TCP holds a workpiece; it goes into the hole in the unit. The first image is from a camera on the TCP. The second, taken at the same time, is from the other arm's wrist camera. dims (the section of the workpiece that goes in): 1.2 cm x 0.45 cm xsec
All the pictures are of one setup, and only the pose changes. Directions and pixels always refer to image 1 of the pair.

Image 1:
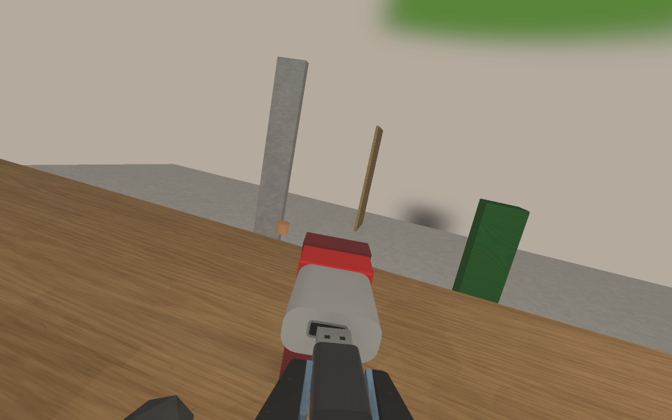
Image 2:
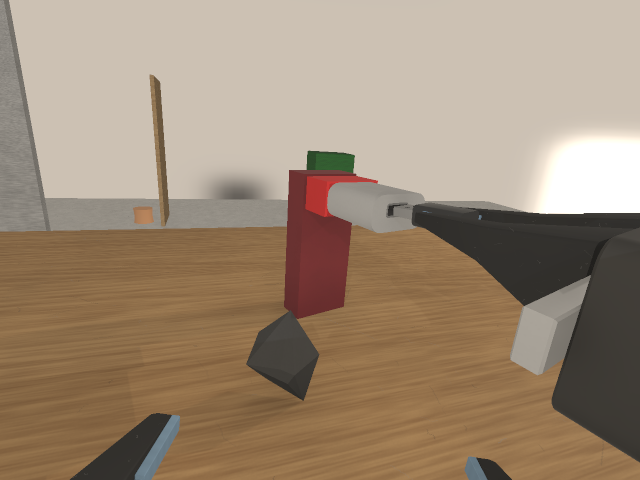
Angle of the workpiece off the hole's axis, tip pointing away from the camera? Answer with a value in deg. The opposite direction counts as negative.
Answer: 3

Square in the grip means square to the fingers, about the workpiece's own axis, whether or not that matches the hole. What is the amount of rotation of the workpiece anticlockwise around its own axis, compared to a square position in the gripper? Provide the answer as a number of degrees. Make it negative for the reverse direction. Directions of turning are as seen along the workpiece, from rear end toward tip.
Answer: 0

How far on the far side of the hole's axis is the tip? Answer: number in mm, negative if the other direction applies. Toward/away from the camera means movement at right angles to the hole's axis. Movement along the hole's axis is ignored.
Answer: 0

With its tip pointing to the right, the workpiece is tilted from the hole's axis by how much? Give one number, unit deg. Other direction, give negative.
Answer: -4

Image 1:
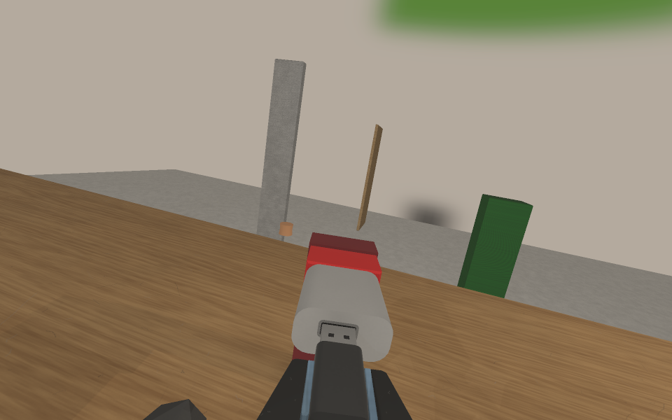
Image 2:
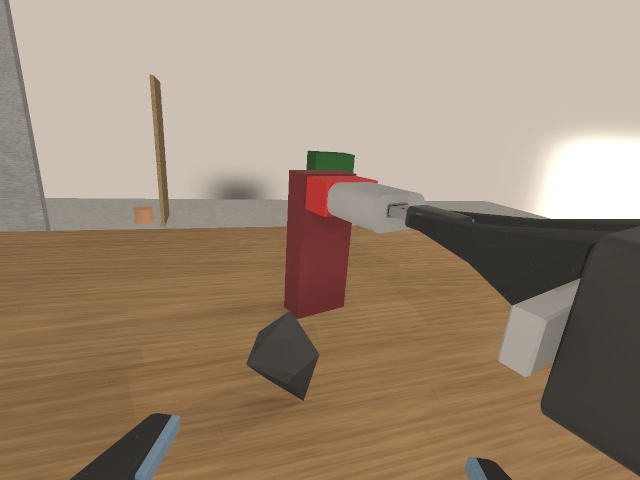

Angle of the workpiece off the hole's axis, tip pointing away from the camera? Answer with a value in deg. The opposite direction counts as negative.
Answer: 0

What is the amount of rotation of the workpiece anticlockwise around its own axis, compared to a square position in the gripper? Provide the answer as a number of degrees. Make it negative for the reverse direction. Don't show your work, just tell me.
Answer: 0

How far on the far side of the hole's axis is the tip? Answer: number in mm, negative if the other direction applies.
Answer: 0

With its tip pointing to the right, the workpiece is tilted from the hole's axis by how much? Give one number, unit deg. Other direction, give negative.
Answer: 0

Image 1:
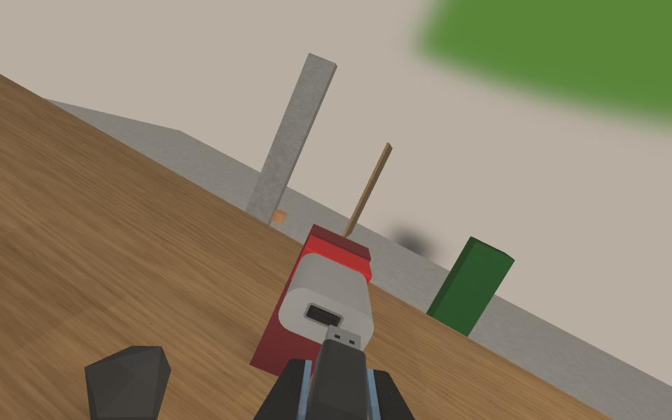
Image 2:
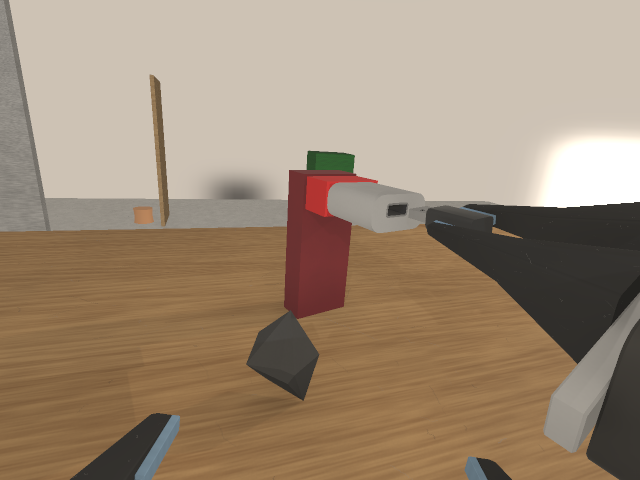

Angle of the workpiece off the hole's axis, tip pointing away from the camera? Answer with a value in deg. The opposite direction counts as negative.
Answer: 3

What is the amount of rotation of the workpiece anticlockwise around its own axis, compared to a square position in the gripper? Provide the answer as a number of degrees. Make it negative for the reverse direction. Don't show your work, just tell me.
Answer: -11

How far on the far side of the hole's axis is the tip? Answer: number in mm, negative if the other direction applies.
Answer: 3

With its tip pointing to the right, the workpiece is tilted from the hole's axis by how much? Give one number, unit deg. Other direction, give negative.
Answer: 3

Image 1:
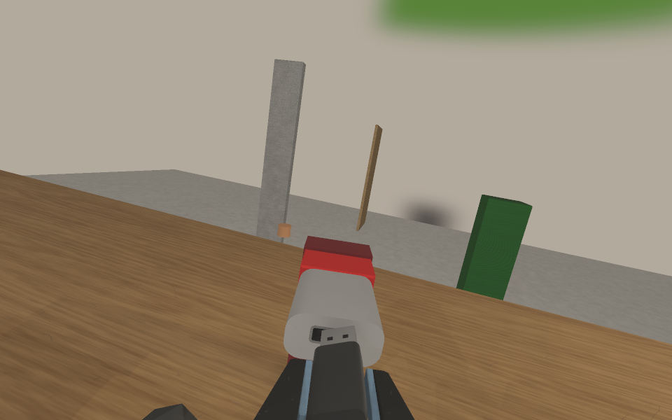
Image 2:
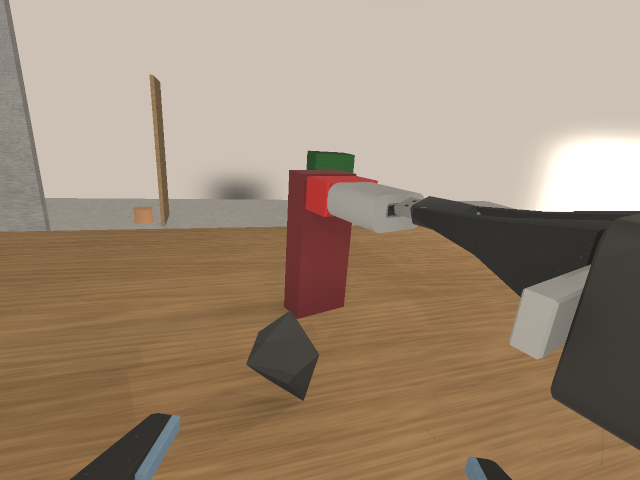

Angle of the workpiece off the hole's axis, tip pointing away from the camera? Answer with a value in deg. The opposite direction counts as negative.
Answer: 2

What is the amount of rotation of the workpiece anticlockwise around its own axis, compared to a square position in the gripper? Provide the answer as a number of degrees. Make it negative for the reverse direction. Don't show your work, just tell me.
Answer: 20

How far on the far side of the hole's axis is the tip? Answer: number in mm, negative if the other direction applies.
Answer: -2

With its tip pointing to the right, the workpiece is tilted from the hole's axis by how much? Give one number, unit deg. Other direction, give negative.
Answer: 1

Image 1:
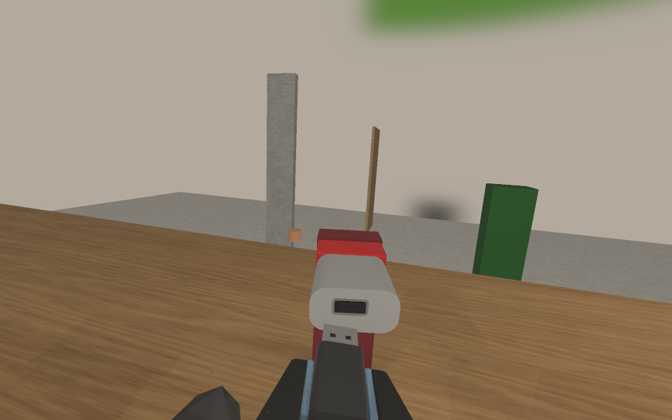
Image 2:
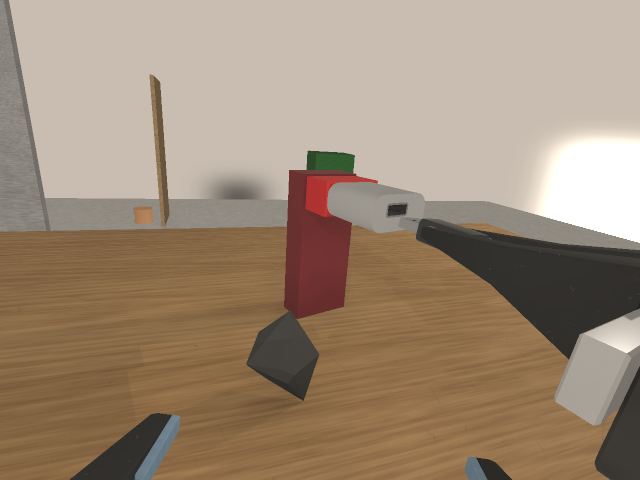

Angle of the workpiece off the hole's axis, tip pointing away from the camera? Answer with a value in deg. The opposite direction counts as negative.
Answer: -1

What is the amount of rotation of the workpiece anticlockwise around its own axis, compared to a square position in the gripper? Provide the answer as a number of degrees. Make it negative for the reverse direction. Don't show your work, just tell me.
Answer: 0

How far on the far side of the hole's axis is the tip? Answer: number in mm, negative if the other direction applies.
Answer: 3

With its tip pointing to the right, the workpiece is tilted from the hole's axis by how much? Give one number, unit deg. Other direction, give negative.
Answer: 2
